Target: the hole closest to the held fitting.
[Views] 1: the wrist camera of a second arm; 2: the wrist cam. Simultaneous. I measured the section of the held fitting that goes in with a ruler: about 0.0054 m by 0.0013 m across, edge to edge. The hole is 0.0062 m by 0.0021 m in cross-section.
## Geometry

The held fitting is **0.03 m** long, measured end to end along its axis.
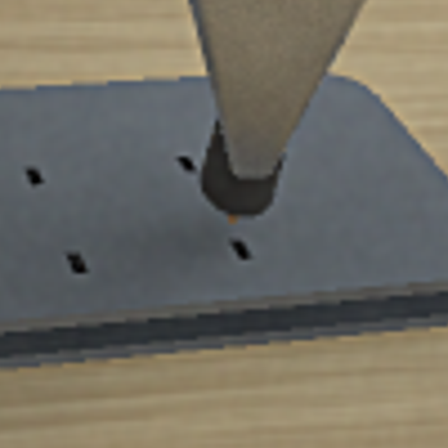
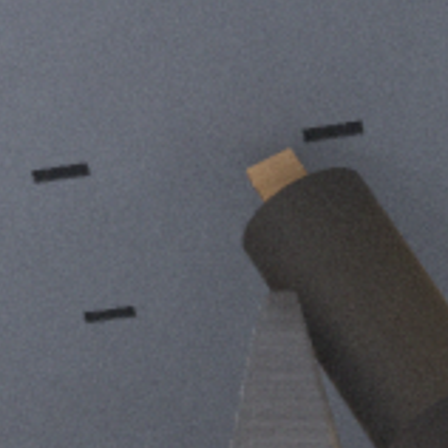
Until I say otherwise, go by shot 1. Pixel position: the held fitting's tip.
(229, 213)
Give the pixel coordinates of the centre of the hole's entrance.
(240, 249)
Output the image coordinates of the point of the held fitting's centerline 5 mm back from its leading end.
(234, 192)
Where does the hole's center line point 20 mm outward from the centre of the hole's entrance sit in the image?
(255, 138)
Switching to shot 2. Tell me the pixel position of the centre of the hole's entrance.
(333, 131)
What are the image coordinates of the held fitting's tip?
(268, 162)
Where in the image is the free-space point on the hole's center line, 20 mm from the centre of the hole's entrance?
(383, 307)
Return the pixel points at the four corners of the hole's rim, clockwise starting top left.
(303, 130), (361, 121), (362, 133), (305, 141)
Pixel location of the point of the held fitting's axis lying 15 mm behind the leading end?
(348, 281)
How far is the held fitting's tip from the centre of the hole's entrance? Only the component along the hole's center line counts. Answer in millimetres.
2.6 mm
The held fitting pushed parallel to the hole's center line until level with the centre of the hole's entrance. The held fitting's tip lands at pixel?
(263, 141)
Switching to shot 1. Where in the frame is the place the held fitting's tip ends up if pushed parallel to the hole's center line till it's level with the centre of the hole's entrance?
(227, 226)
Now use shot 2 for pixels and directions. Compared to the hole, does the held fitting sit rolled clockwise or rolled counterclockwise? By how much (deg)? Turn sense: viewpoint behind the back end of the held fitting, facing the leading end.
1° counterclockwise
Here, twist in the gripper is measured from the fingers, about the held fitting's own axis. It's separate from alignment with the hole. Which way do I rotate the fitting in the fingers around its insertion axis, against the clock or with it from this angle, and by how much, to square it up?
With the clock, 16°
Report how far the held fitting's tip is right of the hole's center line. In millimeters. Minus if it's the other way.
-7.6
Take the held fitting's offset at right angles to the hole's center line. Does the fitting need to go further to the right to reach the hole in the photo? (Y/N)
Y
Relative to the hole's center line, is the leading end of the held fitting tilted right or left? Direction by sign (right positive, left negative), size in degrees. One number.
-20
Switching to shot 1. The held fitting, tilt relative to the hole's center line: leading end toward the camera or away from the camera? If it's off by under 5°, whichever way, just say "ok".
away
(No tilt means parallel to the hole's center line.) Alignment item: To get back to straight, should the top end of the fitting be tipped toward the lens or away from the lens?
The top end should be tipped 19° away from the lens.
